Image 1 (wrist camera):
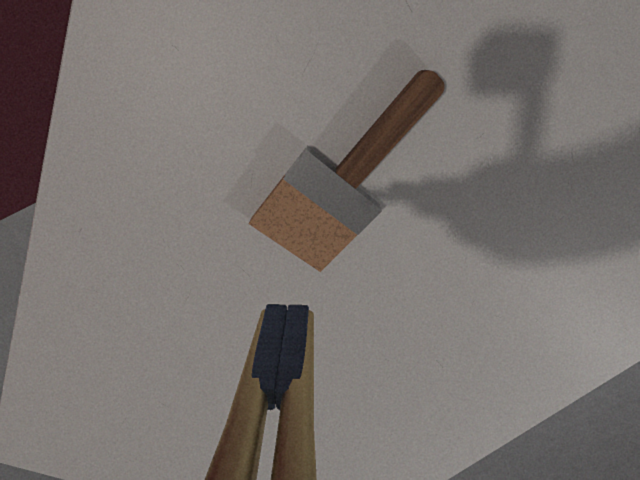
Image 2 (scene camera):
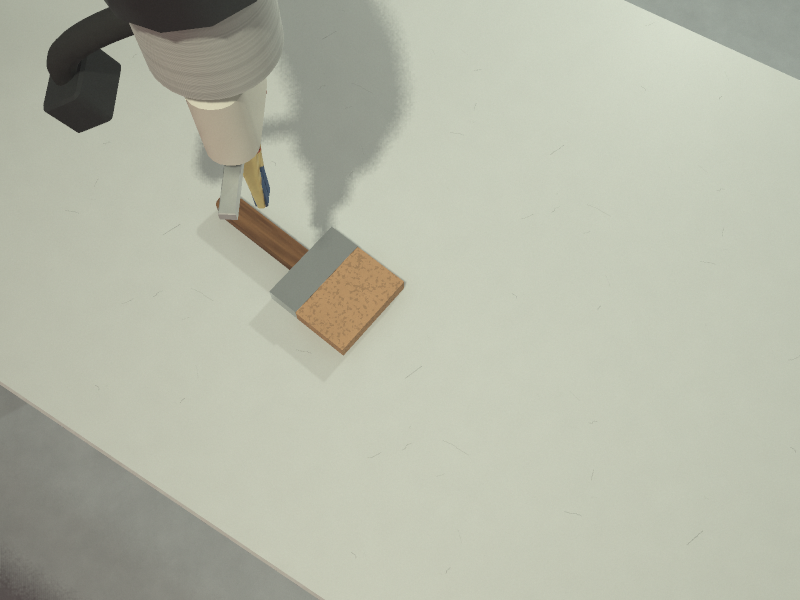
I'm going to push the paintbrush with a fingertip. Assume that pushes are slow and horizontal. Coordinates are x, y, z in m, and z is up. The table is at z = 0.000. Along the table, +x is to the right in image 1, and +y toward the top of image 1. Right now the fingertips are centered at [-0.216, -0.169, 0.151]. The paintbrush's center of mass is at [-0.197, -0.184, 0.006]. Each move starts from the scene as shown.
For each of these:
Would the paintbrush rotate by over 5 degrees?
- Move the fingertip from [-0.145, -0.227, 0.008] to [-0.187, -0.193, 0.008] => No
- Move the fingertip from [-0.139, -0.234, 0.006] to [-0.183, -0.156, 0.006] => Yes
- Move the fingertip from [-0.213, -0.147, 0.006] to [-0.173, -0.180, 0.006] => Yes
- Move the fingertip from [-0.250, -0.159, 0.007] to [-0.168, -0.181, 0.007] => Yes
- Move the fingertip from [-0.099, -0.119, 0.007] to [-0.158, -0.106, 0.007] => Yes
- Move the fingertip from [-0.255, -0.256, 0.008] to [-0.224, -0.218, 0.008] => No
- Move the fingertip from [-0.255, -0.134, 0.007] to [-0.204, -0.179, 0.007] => No
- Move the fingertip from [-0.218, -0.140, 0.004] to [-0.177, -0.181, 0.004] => Yes
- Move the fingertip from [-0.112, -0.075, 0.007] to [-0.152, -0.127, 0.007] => No
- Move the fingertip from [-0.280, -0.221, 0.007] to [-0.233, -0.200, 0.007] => No
